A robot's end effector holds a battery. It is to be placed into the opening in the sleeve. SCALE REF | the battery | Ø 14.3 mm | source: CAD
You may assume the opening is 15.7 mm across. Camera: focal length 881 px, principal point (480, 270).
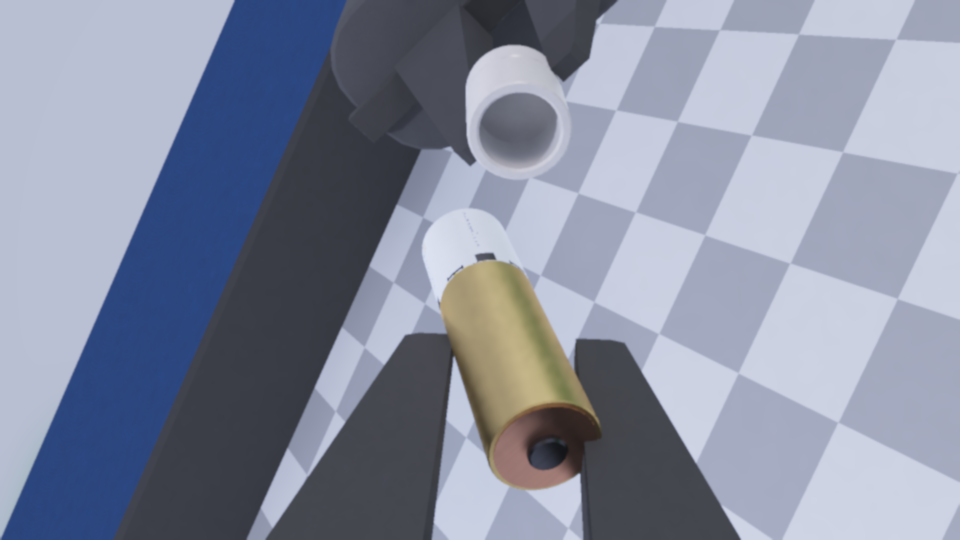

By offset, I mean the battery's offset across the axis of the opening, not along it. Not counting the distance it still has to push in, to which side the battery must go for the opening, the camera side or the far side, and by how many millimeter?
To the camera side, 7.0 mm.
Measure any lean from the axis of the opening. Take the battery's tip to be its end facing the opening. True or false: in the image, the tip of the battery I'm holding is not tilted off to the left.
False
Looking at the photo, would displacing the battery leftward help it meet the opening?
No
